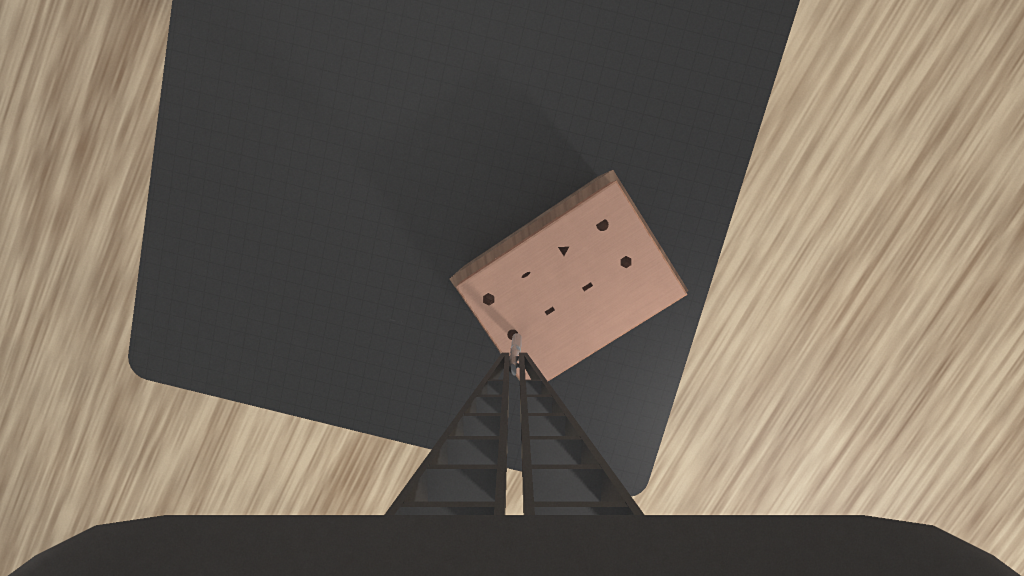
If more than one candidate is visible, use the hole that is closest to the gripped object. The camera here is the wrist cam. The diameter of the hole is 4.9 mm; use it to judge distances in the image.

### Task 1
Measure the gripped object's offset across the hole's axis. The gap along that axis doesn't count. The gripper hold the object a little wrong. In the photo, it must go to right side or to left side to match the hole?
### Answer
Left side
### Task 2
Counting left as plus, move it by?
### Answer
1.9 mm
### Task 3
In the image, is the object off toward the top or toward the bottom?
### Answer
Bottom
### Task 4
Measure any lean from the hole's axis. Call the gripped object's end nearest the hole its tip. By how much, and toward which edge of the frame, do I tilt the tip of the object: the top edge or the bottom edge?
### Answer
3° toward the top edge
